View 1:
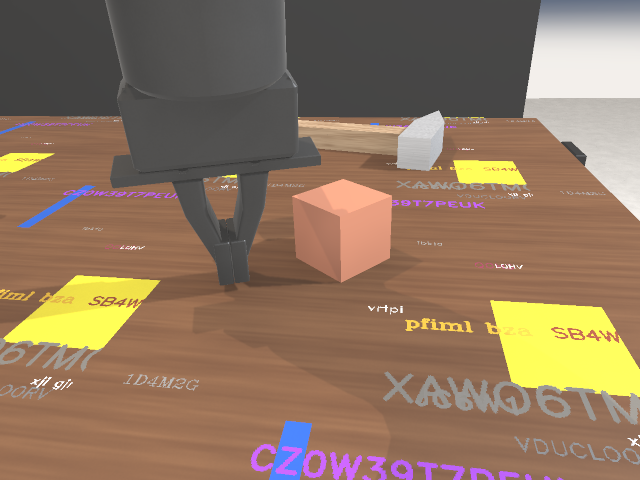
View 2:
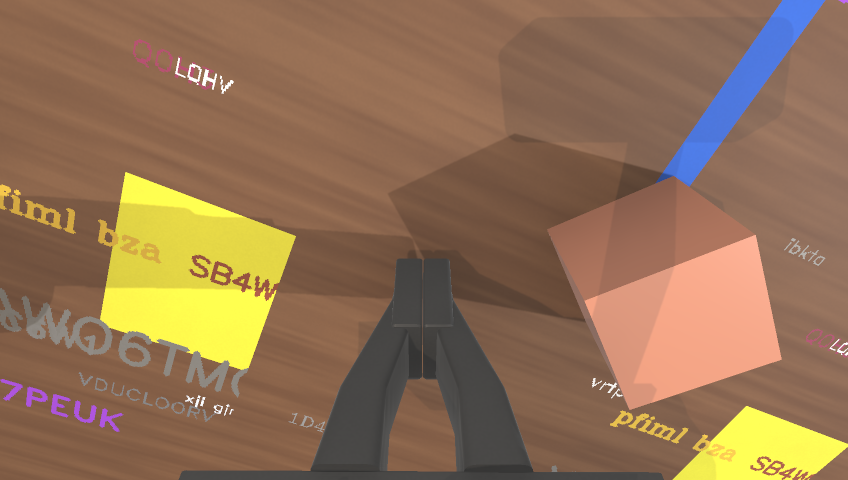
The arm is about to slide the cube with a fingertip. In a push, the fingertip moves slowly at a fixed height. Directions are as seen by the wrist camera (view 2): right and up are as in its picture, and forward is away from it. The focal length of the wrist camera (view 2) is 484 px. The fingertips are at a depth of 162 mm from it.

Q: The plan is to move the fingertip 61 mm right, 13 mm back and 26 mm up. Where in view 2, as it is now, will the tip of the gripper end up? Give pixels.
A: (620, 202)

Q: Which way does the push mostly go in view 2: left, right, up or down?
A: right

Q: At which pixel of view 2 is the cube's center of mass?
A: (652, 288)

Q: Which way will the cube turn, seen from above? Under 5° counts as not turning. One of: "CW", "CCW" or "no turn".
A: CW

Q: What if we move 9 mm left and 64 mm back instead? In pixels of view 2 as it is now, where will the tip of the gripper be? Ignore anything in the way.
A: (378, 314)
